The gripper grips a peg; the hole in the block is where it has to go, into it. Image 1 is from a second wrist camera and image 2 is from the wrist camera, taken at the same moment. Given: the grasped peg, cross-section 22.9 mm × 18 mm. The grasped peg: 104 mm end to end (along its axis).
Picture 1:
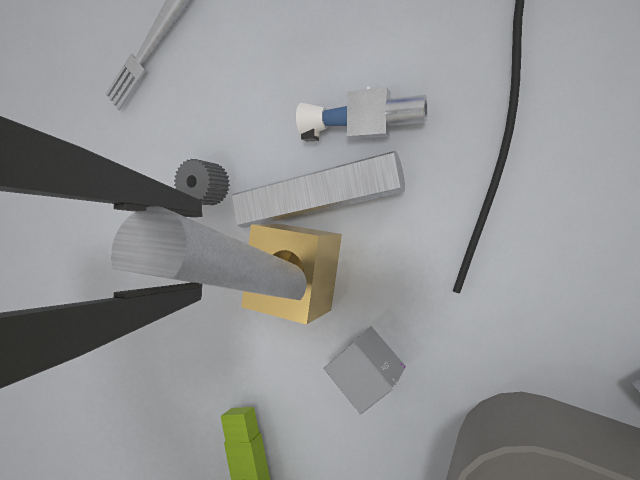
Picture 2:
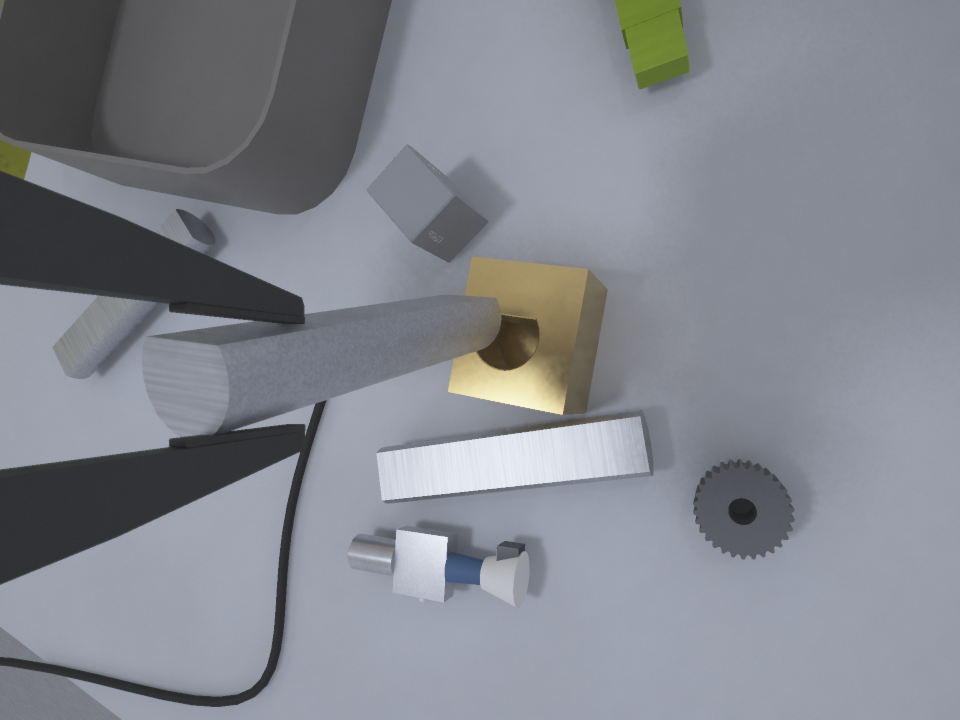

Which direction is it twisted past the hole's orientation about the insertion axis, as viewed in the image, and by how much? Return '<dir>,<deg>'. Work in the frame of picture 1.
counterclockwise,4
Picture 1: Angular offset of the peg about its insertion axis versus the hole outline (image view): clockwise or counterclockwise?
counterclockwise
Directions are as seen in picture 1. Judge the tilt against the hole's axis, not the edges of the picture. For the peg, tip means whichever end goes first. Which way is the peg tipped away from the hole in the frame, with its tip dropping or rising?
dropping
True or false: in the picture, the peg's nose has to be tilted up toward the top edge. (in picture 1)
True
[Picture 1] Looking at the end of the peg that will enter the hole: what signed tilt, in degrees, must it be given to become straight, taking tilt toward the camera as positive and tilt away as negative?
10°
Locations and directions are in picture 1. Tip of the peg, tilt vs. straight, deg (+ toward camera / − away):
-10°
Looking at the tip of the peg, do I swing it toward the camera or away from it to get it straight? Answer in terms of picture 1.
Toward
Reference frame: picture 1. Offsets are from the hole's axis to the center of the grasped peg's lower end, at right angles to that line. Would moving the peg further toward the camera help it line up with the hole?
No
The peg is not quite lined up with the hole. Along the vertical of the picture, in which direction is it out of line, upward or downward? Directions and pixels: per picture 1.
Downward
